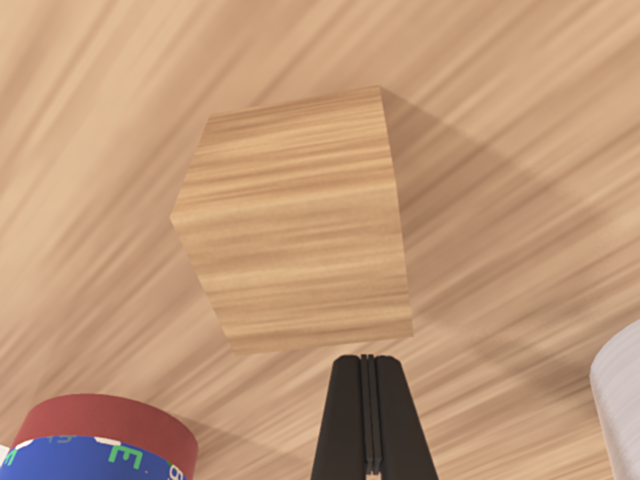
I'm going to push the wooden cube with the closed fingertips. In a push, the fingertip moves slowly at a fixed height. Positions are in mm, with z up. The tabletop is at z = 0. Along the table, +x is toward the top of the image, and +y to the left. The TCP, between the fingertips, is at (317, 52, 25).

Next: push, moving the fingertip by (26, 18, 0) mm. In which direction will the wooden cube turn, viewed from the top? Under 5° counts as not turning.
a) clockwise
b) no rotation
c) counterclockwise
a
